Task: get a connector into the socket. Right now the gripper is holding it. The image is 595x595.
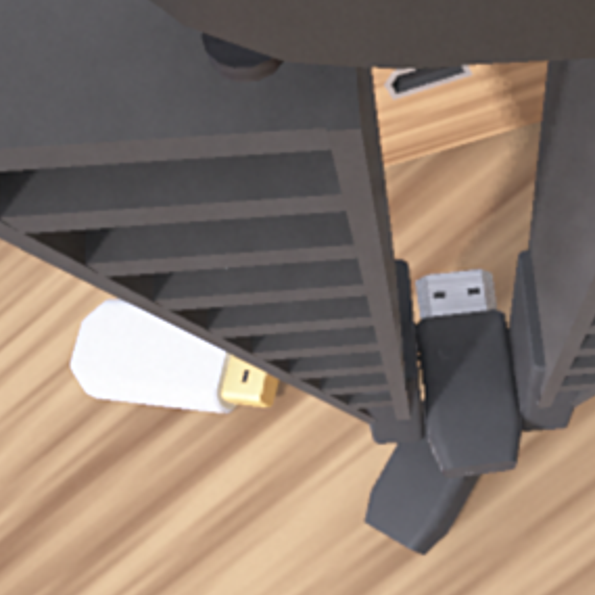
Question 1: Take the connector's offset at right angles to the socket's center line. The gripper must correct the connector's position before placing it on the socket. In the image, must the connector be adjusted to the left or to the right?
To the left

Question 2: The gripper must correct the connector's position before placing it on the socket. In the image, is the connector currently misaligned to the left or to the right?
To the right

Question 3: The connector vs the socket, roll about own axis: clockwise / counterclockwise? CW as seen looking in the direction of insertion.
Clockwise

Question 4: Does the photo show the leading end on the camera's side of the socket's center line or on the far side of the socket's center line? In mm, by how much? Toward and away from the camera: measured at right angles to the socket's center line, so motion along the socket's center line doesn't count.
Far side, 3.7 mm

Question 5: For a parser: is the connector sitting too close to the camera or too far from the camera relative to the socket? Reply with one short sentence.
It is too far from the camera.

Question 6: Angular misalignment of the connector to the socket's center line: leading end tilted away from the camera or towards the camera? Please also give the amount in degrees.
Towards, 2.8°

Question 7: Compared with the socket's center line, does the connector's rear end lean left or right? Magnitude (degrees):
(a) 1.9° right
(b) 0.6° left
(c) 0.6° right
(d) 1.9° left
a
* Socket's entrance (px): (425, 75)
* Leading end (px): (453, 276)
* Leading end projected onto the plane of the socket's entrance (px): (434, 88)
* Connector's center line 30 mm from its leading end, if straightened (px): (469, 432)
